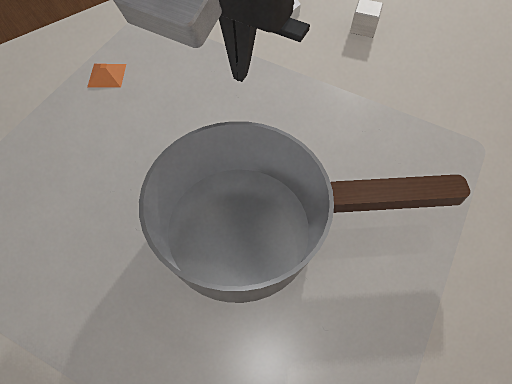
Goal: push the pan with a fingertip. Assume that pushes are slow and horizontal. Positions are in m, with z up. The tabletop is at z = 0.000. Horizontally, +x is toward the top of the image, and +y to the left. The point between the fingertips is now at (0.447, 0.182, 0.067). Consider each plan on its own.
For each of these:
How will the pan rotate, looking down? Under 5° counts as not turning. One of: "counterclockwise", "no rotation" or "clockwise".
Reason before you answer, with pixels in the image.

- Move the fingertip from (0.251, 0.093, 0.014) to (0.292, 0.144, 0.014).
Center of mass: (245, 218)
Path: (346, 302) to (281, 254)
Looking along the push, its line passes 0.004 m left of the center of mass.
That leaves almost no lever to turn it.
Answer: no rotation

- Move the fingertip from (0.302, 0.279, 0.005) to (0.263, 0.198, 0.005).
Center of mass: (245, 218)
Path: (129, 248) to (218, 291)
Looking along the push, its line passes 0.064 m right of the center of mass.
Pushing on the right turns it counterclockwise.
Answer: counterclockwise

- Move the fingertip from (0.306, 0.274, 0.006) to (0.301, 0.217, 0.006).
Center of mass: (245, 218)
Path: (135, 242) to (198, 249)
Looking along the push, its line passes 0.026 m right of the center of mass.
Pushing on the right turns it counterclockwise.
Answer: counterclockwise

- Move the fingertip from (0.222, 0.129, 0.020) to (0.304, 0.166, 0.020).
Center of mass: (245, 218)
Path: (305, 338) to (256, 239)
Looking along the push, its line passes 0.001 m right of the center of mass.
That leaves almost no lever to turn it.
Answer: no rotation
